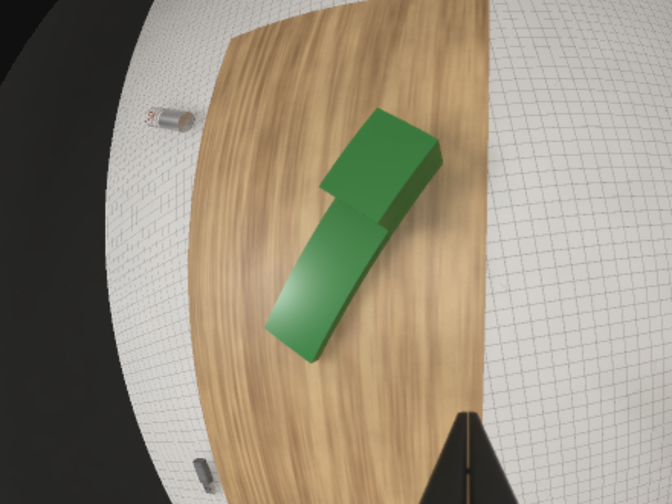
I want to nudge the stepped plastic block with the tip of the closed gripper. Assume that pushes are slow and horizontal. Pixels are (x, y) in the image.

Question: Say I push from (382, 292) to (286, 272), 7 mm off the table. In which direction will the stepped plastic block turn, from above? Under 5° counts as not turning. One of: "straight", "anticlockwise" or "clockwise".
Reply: clockwise
